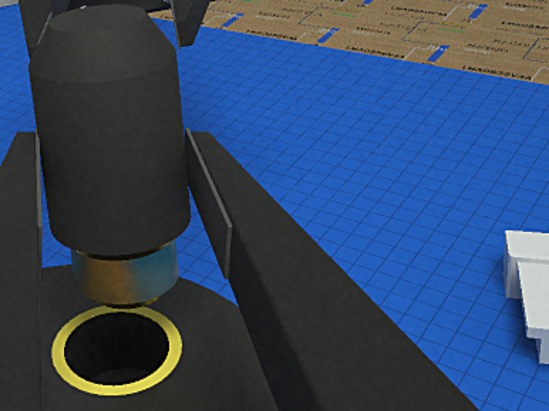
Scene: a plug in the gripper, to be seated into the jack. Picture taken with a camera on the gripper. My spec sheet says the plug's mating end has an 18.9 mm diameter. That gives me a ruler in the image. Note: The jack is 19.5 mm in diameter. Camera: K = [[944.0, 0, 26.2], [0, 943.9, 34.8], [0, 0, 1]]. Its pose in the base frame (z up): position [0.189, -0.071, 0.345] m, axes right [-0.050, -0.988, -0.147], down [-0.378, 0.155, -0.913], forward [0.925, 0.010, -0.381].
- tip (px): (127, 288)
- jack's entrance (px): (116, 347)
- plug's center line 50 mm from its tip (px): (98, 25)
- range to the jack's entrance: 18.4 cm
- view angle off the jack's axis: 48.8 degrees
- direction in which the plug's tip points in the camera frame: [0.13, 0.95, 0.27]
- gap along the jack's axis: 11.5 mm
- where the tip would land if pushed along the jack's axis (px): (134, 338)

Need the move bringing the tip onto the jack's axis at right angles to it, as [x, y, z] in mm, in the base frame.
[-1.4, 3.6, 0.0]

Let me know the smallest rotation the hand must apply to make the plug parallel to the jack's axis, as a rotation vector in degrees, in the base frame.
[-1, -7, 0]

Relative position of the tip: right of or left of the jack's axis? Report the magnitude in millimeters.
right, 3.5 mm

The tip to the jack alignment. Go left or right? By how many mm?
left, 3.5 mm

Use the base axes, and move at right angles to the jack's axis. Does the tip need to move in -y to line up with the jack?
no

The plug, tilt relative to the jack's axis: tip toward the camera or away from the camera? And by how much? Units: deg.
toward, 6.6 degrees

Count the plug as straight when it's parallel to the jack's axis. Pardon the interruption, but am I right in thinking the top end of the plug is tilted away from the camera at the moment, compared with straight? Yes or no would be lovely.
Yes

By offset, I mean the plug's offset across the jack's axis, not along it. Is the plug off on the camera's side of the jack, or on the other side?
the other side

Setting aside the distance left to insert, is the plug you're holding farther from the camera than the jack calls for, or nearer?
Farther

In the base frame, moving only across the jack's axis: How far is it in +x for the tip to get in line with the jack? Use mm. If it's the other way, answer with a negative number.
-1.4

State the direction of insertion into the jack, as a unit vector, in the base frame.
[0.00, 0.00, -1.00]
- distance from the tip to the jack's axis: 3.9 mm
